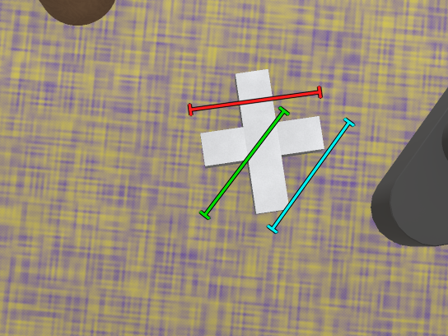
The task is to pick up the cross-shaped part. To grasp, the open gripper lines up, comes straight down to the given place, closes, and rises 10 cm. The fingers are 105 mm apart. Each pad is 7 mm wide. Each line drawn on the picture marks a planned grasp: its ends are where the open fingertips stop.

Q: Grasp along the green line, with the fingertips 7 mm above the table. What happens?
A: It's held firmly, and lifts cleanly.
